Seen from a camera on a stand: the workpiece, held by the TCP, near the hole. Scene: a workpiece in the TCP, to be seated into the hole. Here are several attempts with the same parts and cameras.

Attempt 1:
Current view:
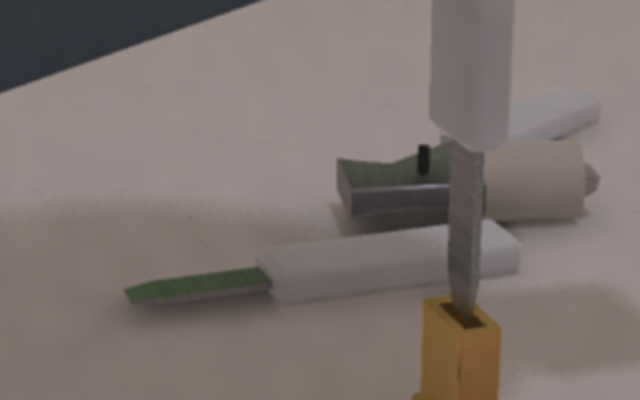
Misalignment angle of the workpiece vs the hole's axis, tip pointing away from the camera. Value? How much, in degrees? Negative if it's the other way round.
0

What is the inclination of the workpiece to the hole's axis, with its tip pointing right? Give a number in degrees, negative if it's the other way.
0

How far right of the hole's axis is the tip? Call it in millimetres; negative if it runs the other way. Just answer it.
0

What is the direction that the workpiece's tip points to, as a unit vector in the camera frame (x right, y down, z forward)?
[-0.03, 0.86, 0.51]

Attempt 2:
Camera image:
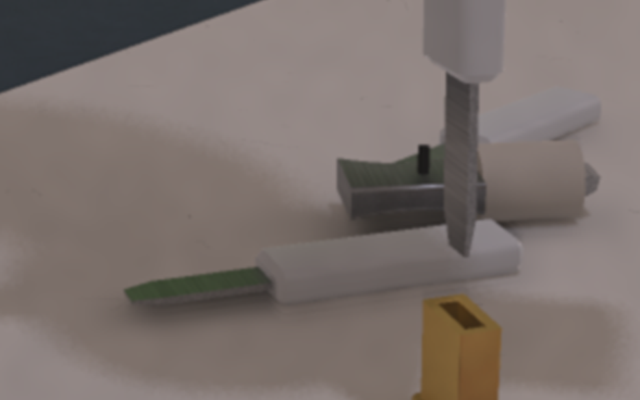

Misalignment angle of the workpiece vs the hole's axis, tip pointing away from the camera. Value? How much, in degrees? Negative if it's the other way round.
-1

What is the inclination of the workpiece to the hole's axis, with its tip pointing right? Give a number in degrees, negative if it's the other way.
1

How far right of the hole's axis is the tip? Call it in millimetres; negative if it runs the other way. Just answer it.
-1

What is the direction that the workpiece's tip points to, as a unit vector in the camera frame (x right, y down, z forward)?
[-0.02, 0.87, 0.50]

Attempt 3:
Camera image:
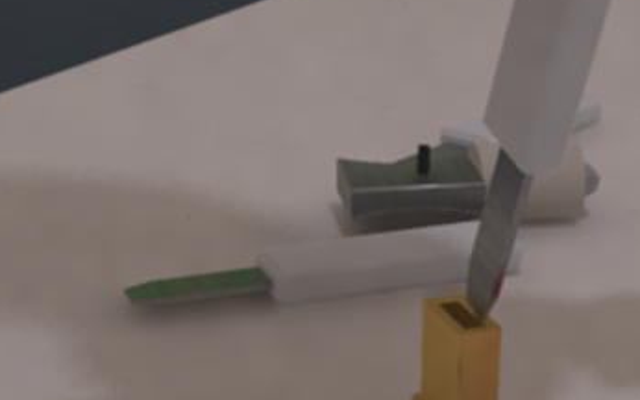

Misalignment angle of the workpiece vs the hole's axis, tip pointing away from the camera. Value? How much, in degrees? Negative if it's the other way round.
8

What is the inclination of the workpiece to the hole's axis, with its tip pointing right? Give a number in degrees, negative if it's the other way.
-11

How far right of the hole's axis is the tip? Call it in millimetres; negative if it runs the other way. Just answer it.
3

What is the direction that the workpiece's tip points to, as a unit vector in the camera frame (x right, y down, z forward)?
[-0.22, 0.76, 0.61]
